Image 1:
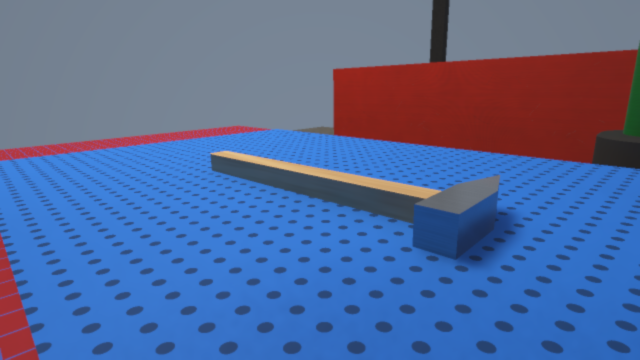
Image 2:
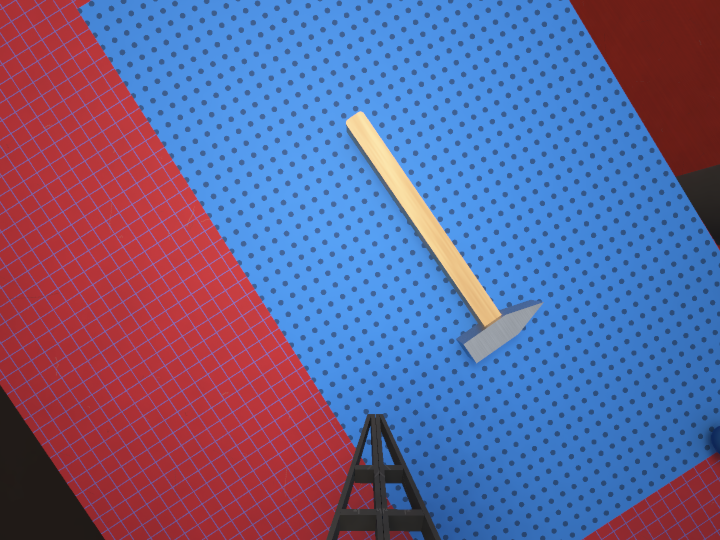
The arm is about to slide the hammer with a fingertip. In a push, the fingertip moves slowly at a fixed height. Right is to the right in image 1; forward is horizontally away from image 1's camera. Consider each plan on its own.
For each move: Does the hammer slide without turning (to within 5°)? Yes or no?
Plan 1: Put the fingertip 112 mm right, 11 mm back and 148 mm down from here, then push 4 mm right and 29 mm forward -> Yes
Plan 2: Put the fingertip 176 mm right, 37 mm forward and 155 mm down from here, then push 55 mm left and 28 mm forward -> No
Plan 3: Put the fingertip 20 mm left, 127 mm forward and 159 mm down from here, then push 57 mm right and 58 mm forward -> No
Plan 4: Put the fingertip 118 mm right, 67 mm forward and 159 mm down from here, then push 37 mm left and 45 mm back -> No
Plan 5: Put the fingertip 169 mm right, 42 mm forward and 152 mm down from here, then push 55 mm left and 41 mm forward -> No
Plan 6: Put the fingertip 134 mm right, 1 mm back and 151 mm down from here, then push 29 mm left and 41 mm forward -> Yes
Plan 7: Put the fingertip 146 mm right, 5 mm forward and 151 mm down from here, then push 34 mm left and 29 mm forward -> Yes
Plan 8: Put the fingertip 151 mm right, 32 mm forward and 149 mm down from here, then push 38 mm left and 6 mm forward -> Yes
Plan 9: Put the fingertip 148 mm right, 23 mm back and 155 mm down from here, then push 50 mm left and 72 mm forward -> Yes
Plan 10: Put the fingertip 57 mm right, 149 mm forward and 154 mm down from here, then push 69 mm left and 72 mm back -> No
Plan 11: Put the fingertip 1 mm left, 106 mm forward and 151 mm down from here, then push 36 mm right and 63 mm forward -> No
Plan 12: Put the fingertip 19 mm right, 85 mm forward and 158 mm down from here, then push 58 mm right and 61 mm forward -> No
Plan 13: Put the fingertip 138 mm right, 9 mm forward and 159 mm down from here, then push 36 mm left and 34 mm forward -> Yes
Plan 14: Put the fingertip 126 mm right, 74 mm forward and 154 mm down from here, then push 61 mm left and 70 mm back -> No
